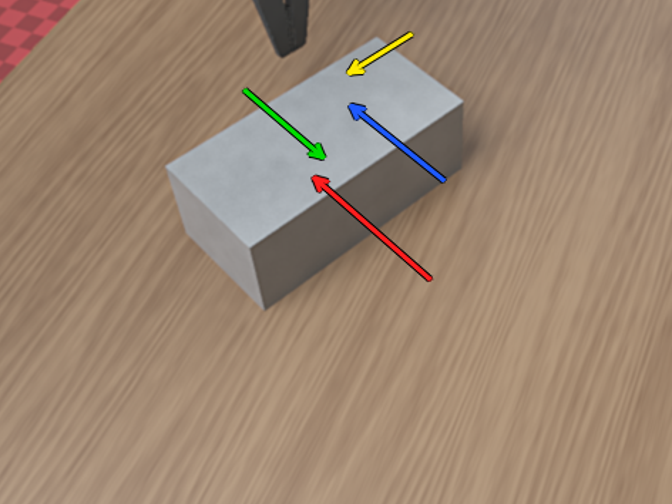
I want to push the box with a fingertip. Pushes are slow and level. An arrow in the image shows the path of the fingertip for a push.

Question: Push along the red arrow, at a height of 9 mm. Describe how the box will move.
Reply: It slides along with almost no turn.
